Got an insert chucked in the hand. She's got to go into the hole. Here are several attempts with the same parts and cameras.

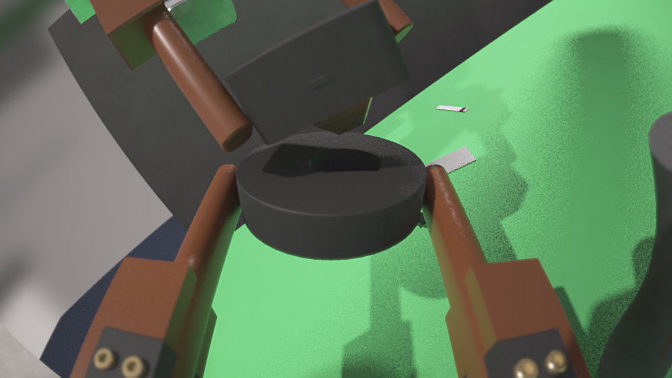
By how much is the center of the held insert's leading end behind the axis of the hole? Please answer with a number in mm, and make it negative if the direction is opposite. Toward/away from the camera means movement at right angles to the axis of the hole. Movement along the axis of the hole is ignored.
6.8
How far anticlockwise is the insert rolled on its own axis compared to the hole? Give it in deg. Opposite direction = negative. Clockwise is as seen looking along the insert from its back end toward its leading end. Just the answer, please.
1.6
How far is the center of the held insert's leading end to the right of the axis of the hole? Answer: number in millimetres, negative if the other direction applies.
1.7
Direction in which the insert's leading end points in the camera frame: [0.44, 0.76, 0.49]
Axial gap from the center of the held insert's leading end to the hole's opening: 11.0 mm

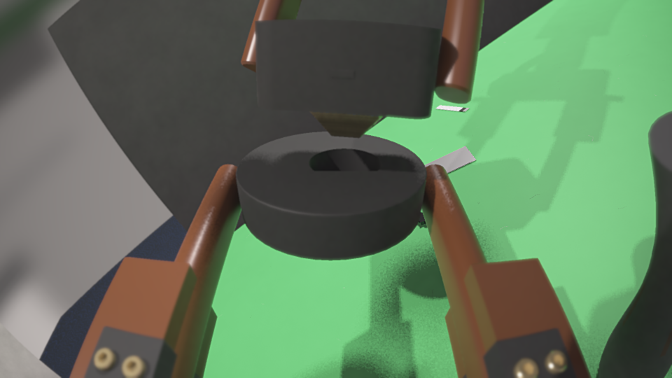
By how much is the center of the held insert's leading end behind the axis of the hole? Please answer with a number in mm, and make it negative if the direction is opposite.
-0.1
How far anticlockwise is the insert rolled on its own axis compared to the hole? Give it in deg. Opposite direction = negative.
-6.5
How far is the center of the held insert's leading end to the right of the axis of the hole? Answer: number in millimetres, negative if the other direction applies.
0.1
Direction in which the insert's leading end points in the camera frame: [-0.03, 0.87, 0.50]
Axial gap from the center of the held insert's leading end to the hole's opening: 10.6 mm

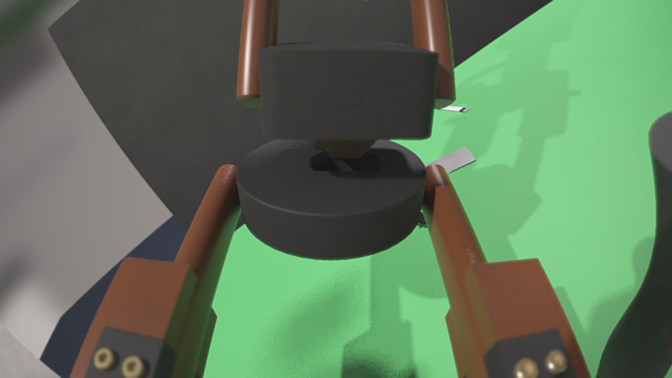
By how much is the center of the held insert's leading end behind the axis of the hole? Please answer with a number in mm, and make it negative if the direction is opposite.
0.0
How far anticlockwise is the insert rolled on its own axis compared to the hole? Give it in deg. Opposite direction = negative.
0.0
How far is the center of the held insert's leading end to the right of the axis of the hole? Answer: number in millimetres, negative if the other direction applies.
0.0
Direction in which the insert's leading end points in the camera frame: [0.00, 0.88, 0.48]
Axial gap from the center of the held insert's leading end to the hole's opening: 2.9 mm
